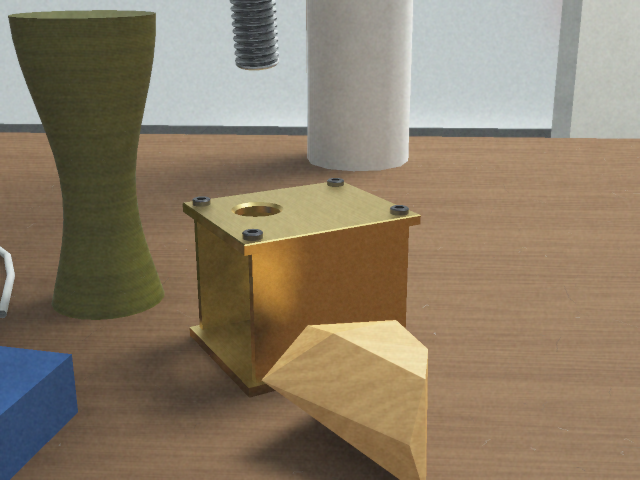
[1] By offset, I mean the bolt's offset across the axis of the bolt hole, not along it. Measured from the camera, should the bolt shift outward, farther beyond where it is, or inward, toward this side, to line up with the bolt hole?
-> Inward
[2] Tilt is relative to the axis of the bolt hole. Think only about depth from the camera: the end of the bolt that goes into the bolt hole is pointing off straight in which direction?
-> Away from the camera
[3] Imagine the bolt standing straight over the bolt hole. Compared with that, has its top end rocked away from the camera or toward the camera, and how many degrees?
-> Toward the camera, 11.4 degrees.
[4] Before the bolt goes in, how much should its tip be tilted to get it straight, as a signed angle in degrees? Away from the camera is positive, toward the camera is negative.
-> -11.4°
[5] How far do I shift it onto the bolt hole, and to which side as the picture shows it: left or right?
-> 1 mm to the left
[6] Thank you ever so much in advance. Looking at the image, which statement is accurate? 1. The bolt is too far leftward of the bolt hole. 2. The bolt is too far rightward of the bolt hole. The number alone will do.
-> 2
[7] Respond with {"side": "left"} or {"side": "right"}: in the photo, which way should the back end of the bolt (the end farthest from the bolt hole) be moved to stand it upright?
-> {"side": "right"}
